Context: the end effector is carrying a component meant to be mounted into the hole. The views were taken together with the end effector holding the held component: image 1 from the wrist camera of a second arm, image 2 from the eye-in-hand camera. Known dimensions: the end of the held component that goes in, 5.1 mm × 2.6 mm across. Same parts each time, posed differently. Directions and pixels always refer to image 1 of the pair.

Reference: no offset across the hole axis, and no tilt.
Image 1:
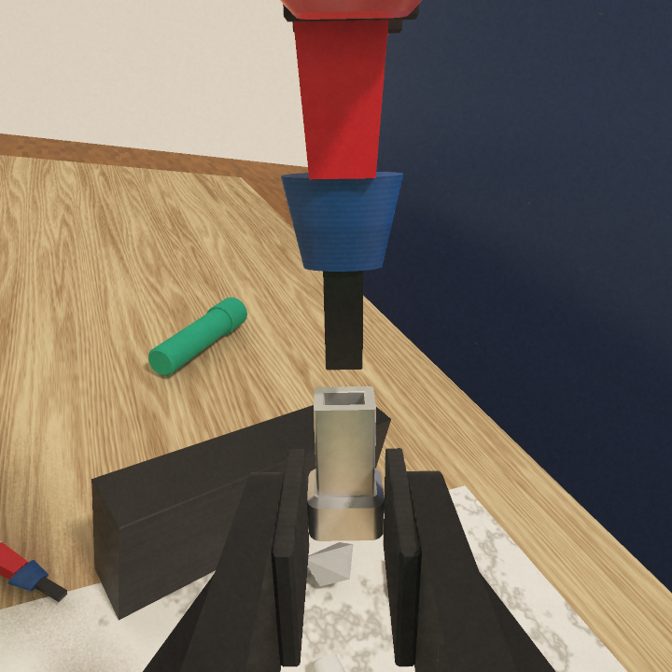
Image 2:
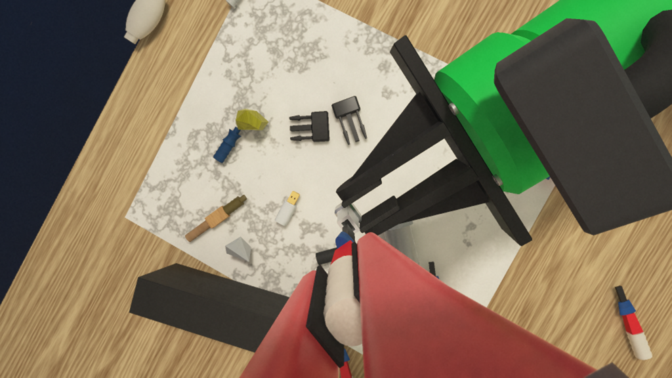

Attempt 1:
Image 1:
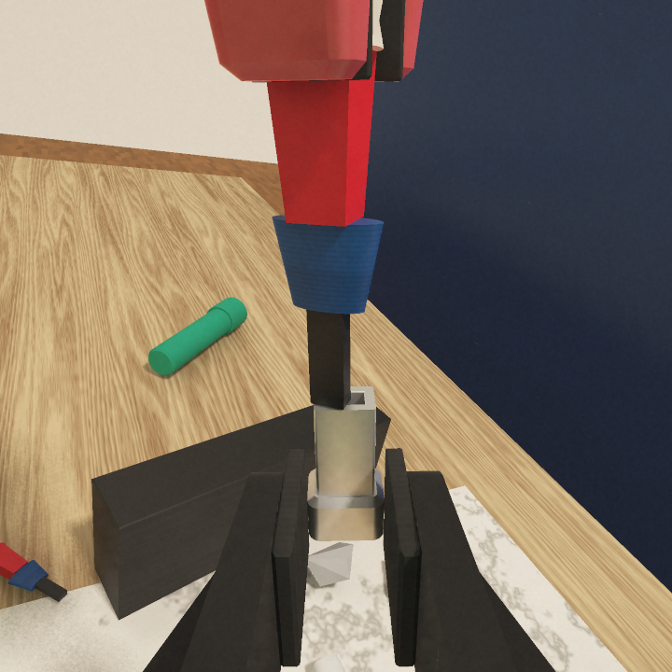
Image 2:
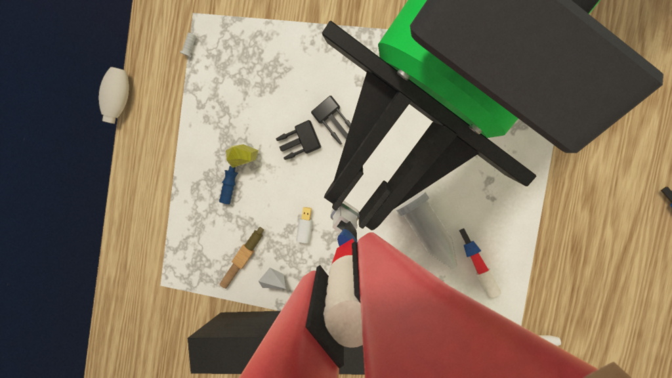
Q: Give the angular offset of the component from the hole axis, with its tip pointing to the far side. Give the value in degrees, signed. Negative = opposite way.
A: -2
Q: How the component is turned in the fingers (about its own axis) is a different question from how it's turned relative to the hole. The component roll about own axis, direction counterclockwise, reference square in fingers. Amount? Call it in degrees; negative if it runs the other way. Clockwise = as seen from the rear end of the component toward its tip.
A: -2
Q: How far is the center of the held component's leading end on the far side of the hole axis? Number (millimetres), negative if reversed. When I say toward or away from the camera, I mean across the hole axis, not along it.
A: -1.4
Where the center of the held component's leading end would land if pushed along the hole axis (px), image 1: (330, 403)
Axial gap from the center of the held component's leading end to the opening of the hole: 0.2 mm

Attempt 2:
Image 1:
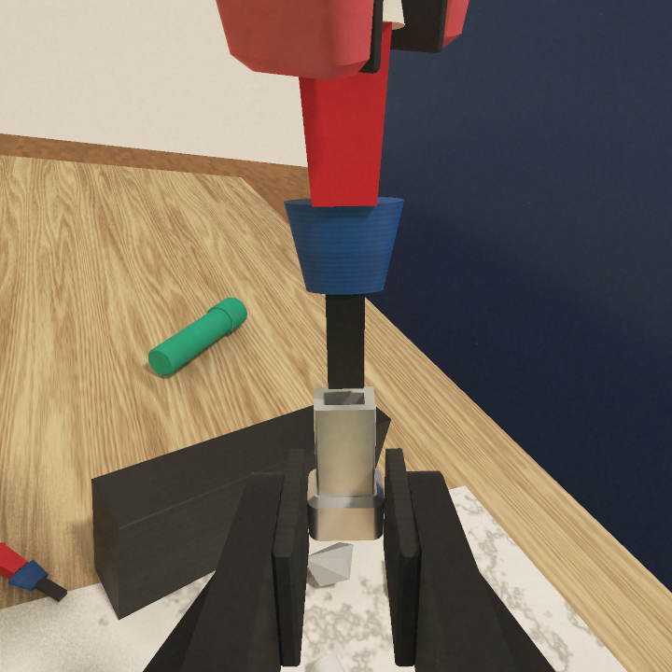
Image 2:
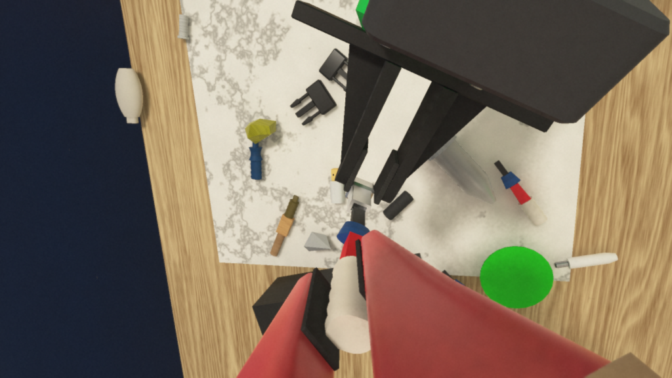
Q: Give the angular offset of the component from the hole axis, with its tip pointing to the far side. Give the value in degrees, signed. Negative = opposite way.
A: 0
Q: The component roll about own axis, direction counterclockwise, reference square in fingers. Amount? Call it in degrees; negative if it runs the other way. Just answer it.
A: 32
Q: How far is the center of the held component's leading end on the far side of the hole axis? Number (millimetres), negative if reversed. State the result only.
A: 0.0
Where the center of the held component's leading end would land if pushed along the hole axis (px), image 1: (346, 398)
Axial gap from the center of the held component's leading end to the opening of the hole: 2.3 mm
